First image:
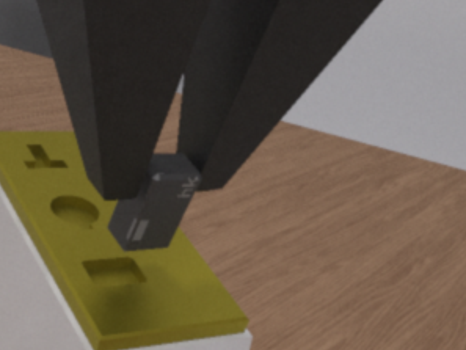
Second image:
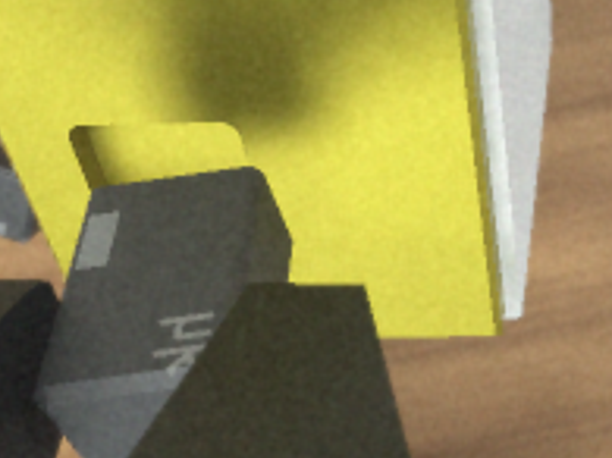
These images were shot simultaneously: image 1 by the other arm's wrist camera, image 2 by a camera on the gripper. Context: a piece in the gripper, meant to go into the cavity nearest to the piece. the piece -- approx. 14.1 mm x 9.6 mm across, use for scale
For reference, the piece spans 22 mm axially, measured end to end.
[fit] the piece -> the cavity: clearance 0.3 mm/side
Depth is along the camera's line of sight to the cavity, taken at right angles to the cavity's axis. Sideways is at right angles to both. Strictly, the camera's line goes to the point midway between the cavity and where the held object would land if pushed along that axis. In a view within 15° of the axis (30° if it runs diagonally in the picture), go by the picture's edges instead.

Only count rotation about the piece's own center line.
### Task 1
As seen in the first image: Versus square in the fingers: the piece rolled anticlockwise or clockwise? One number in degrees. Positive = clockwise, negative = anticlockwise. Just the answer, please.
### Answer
-4.8
